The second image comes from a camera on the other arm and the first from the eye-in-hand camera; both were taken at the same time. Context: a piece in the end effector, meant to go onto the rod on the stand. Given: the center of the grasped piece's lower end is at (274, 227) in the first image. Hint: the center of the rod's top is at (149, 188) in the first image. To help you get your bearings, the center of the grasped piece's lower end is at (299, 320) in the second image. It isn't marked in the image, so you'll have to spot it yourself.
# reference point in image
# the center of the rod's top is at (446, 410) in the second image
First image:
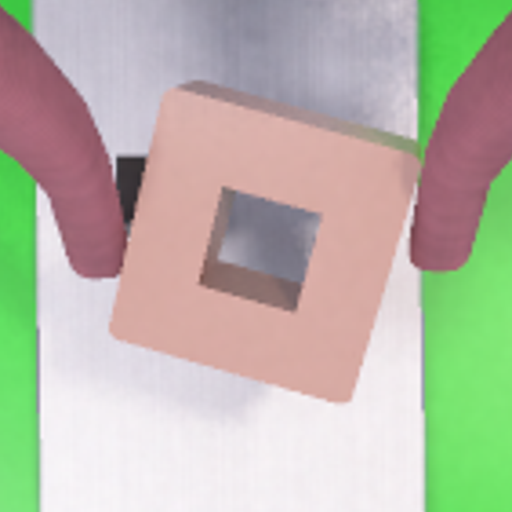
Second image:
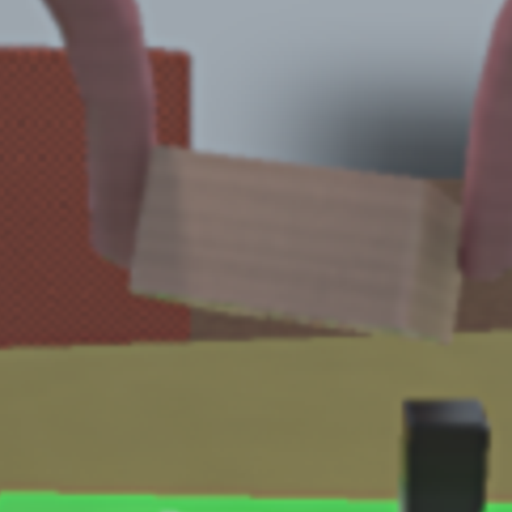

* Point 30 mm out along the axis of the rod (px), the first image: (122, 139)
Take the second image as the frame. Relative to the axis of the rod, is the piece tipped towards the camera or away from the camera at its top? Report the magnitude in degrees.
Away, 17.3 degrees
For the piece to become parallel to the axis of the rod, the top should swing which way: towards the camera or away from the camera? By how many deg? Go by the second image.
Towards, 17.3 degrees
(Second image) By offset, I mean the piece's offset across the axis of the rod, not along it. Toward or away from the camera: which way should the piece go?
Toward the camera
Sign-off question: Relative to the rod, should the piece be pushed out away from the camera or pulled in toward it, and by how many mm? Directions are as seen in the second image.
In toward the camera, 5.1 mm
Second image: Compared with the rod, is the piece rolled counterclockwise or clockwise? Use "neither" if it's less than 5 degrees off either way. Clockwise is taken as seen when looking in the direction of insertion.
Clockwise
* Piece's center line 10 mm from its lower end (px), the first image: (264, 243)
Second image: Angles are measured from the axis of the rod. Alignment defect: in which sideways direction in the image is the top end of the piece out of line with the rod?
Right
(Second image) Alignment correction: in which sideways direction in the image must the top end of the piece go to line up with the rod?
Left
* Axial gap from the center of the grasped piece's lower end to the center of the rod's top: 7.2 mm
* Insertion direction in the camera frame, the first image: [0.04, 0.00, 1.00]
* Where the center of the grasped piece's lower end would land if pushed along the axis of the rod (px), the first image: (274, 235)
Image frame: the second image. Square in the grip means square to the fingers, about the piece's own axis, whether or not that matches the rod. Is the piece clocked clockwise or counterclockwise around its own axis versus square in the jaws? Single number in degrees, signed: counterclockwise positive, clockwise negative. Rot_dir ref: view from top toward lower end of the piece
-15.9
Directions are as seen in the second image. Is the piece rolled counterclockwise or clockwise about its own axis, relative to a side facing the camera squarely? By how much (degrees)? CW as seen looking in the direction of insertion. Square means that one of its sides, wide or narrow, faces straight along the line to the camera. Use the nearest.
Clockwise, 15.5 degrees
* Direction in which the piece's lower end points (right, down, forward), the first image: [0.15, -0.29, 0.95]
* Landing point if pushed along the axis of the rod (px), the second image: (297, 387)
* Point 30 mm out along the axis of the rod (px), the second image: (464, 110)
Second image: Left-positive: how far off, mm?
15.3 mm
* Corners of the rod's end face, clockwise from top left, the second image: (408, 398), (477, 399), (485, 423), (412, 421)
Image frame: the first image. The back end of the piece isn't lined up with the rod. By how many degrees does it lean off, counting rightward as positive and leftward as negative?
-6.8°
